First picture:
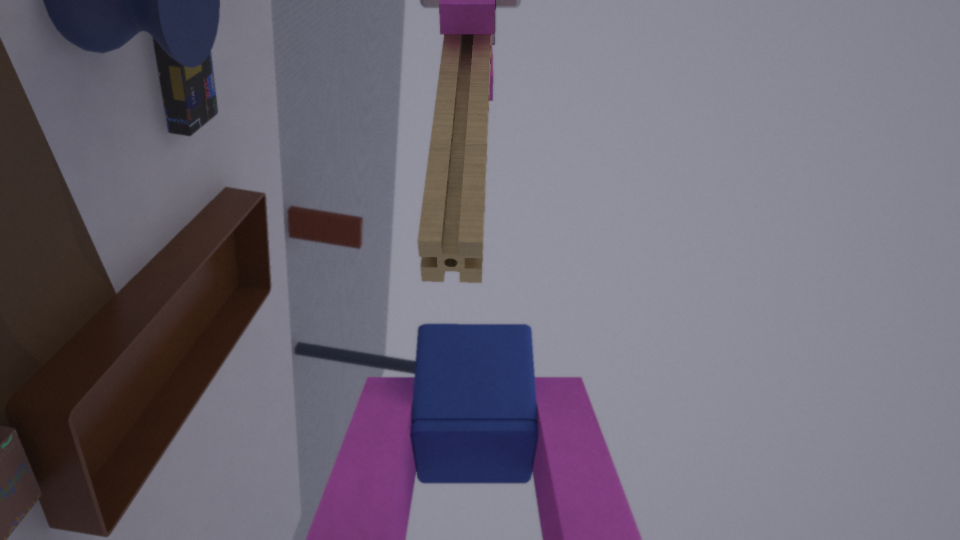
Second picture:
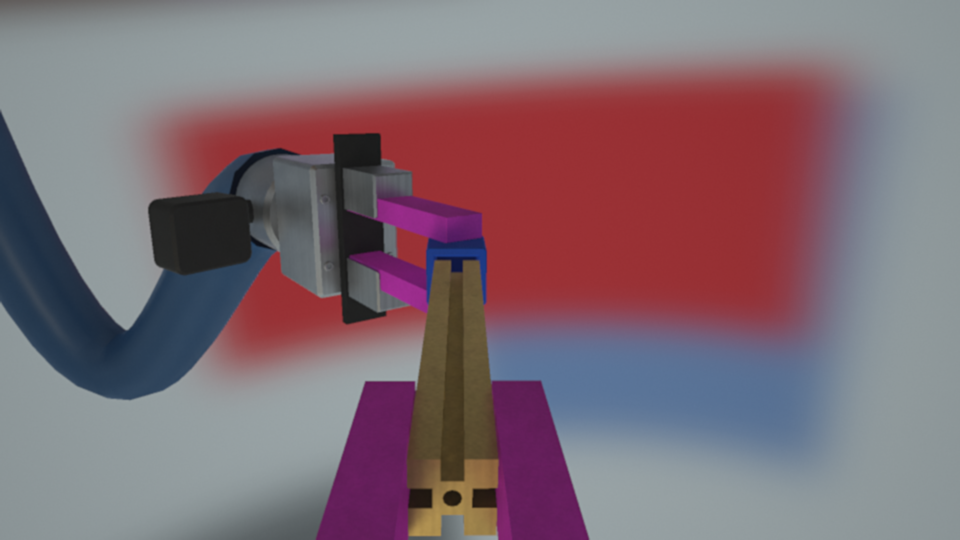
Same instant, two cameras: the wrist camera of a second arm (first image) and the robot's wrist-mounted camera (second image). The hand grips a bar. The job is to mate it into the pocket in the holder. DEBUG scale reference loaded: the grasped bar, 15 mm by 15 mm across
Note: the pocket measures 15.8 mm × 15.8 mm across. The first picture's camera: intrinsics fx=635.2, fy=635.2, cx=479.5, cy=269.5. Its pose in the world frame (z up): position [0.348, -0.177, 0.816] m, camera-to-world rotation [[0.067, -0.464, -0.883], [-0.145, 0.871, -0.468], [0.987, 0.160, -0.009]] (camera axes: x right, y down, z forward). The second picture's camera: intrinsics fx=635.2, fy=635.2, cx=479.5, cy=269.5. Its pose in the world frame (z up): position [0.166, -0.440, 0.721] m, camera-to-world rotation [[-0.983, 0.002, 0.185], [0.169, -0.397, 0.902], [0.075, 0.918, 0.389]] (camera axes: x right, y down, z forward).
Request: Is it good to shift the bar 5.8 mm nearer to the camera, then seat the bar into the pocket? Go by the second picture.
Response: No. That move goes the wrong way. Swing the bar's back end 2° nearer to the camera, pivoting on its tip. Move the bar 5.8 mm further from the camera. Then push it straight in.
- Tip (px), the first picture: (450, 262)
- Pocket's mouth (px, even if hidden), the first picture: (474, 353)
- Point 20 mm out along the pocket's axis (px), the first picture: (474, 281)
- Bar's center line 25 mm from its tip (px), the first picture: (456, 190)
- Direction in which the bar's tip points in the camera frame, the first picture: [-0.03, 0.77, -0.64]
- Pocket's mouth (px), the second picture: (456, 277)
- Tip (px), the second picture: (456, 281)
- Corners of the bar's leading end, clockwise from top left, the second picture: (434, 260), (479, 260), (478, 302), (434, 302)
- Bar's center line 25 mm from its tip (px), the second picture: (456, 308)
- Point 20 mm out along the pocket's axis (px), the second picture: (456, 293)
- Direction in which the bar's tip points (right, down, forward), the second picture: [-0.03, -0.30, 0.95]
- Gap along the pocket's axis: 25.8 mm
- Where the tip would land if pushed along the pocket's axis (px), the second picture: (456, 262)
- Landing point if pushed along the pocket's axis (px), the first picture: (447, 353)

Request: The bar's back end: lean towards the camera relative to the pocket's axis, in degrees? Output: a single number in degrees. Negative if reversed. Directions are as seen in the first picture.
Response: +1
